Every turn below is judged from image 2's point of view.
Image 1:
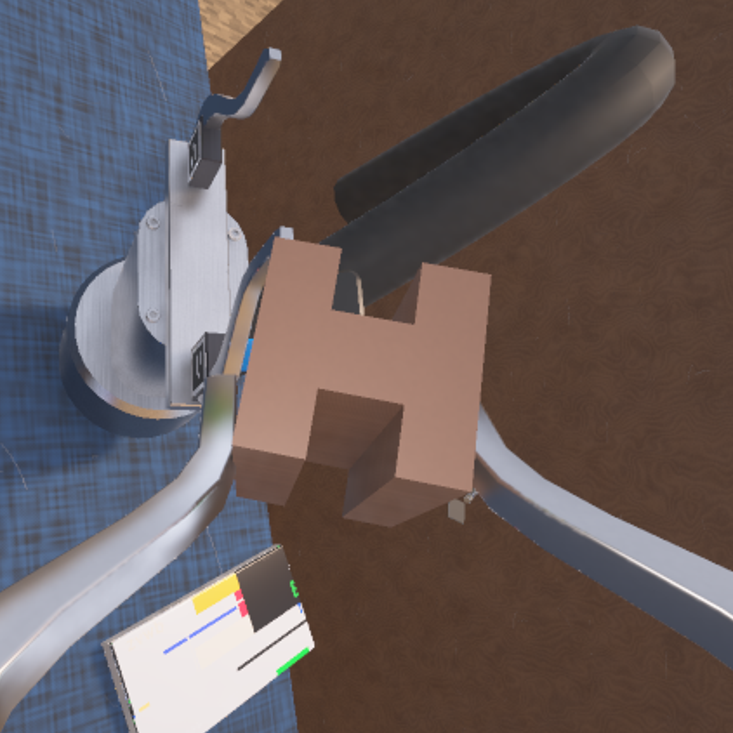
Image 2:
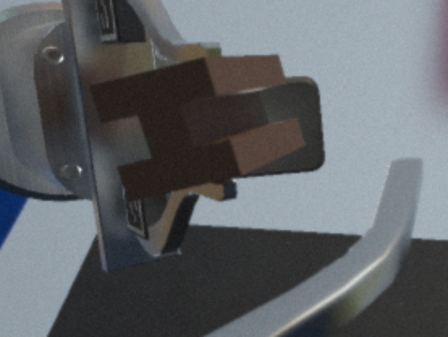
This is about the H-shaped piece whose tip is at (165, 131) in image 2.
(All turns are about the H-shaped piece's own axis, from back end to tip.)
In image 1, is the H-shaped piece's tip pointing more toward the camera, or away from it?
Away
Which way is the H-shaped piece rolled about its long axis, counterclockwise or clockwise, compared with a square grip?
Counterclockwise
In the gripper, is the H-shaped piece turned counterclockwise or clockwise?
Counterclockwise
